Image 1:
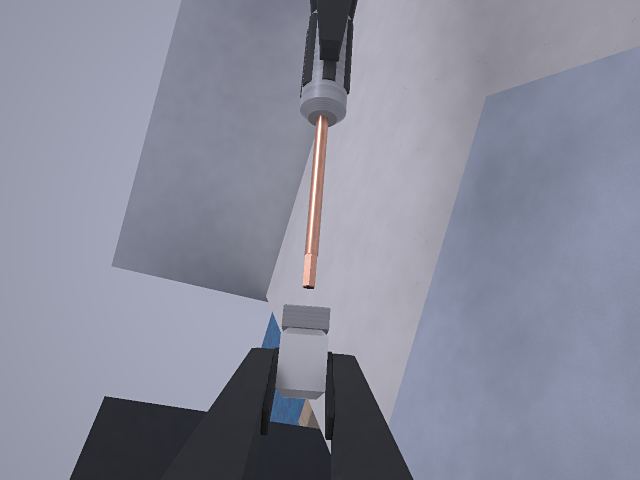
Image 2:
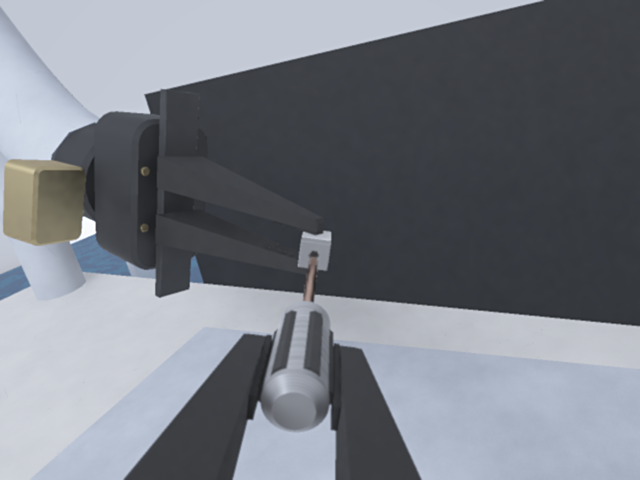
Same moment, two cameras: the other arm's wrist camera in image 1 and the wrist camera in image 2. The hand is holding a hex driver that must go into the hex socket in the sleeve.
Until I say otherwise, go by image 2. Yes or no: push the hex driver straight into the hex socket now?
Yes. It's lined up and straight, so slide it straight in.
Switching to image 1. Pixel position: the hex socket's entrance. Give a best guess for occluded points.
(306, 310)
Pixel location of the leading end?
(308, 287)
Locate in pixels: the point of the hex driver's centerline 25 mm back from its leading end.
(315, 210)
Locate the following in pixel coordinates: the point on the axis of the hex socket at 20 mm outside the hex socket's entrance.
(312, 245)
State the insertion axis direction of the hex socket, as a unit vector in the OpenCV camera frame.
[-0.07, 0.94, -0.35]
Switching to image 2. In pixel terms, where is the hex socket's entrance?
(314, 255)
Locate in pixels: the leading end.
(313, 260)
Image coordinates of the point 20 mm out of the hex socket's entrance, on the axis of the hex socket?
(312, 271)
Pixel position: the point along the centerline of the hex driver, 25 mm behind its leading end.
(310, 281)
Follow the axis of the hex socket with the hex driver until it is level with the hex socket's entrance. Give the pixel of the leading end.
(314, 255)
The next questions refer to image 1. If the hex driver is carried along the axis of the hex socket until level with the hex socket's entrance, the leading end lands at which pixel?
(306, 310)
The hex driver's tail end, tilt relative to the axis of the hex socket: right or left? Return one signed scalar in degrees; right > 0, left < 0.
0
